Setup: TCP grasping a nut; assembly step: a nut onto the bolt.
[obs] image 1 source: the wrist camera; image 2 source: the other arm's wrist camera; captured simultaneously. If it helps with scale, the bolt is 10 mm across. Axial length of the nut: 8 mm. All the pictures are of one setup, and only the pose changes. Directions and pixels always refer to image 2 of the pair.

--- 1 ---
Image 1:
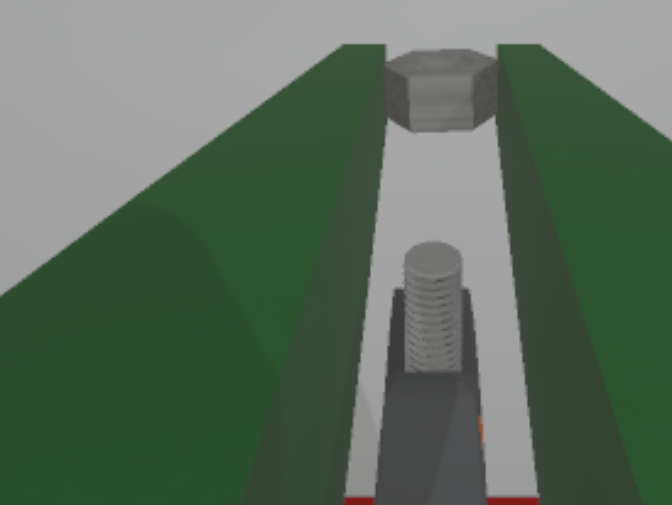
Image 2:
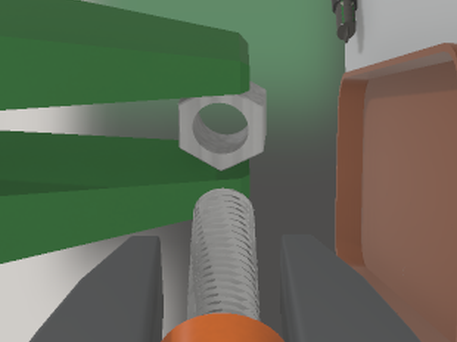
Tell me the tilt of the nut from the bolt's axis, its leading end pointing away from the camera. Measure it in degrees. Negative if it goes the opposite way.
-2.3
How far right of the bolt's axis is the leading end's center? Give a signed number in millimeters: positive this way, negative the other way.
-0.6

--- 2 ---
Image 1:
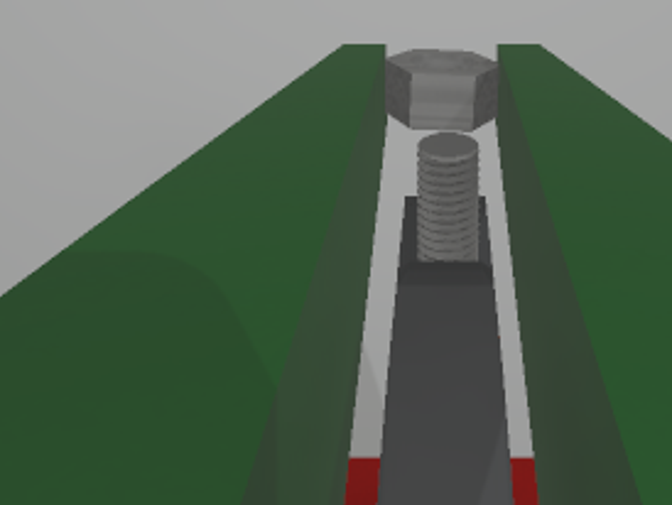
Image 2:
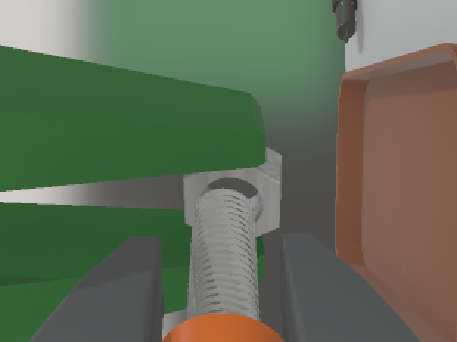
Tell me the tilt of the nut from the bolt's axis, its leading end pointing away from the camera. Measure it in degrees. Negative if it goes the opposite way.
3.0
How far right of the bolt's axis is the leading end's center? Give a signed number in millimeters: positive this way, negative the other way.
1.3
